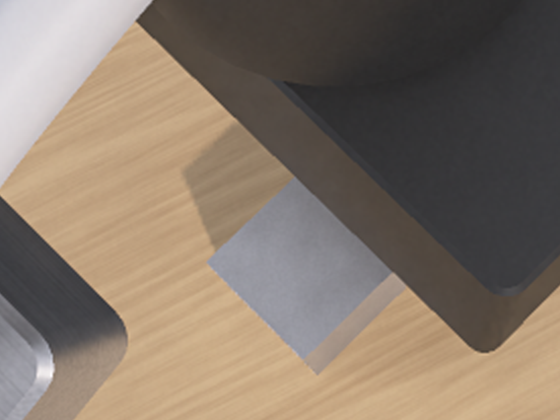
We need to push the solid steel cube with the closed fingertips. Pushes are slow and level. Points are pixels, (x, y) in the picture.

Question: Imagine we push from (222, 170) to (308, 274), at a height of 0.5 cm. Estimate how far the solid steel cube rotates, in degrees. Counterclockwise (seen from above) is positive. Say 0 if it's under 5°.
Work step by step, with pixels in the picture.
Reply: In the picture, it goes mostly down.
The center of mass is at (311, 275). Projected to the push's height, it's at (316, 284).
The push's line passes through the center of mass.
Pushing down, through the center of mass, slides it with almost no turn.
Answer: 0
